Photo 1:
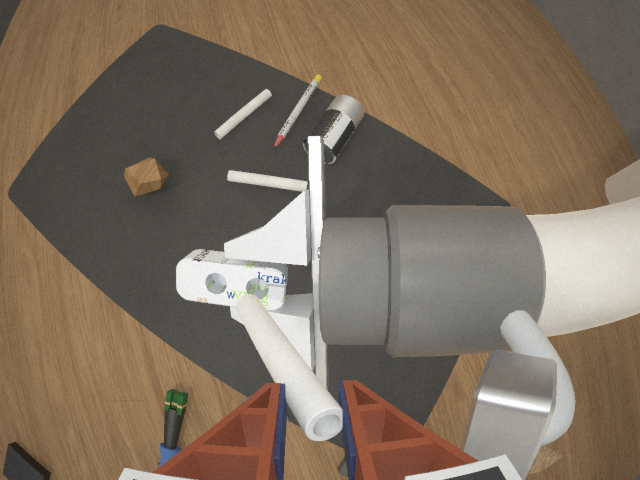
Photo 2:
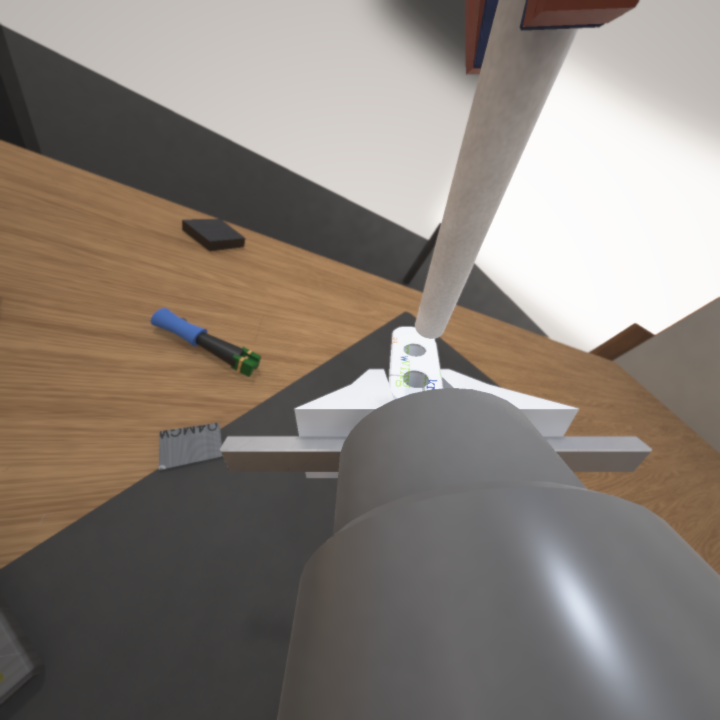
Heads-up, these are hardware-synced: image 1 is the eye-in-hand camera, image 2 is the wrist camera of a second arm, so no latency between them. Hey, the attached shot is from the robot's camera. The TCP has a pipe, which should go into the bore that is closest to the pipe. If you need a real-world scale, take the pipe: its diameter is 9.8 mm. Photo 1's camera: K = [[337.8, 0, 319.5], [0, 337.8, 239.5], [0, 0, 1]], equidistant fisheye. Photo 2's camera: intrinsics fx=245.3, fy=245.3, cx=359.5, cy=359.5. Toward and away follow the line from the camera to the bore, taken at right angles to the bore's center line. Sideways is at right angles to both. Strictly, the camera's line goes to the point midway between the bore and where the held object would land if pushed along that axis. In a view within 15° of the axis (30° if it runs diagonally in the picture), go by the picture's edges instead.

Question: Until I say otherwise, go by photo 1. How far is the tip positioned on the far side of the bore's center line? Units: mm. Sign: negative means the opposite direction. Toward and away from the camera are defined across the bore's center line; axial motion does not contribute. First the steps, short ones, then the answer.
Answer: Photo 1: tip at (248, 305), bore at (257, 289)
Photo 2: tip at (429, 326), bore at (415, 378)
Let g be the gap along the axis, d the offset away from photo 1's camera, and s the offset to the right in photo 1
s ≈ -0.8 mm
In photo 1 it looks 7.4 mm out along the axis: 0.37 g + 0.93 d + 0.01 s = 7.4
In photo 2 it looks 18.0 mm out along the axis: 0.74 g + 0.1 d - 0.67 s = 18.0
Solving: g = 23.8 mm, d = -1.5 mm
Answer: -1.5
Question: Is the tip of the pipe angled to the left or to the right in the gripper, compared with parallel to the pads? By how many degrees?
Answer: 22° left
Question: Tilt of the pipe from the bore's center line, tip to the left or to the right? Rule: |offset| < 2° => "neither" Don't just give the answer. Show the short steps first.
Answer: Tip at (248, 305)
50 mm back along its center line: (292, 375)
If it were straight, that would be at (219, 380)
The difference has a component of 67.0 px to the right
At about 3.89 px/mm, that's 67.0 / 3.89 = 17.2 mm
Its back end leans asin(17.2 / 50) = 20° that way, so its tip points to the left
Answer: left
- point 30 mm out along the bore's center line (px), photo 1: (246, 316)
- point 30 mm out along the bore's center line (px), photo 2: (427, 310)
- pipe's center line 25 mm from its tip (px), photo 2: (450, 266)
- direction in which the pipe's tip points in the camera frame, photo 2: [0.04, 0.48, 0.87]
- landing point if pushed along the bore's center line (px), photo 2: (420, 378)
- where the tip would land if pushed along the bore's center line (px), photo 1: (256, 285)
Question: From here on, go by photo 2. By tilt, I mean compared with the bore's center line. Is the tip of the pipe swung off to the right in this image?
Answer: No.
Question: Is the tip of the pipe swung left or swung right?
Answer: It's swung left.
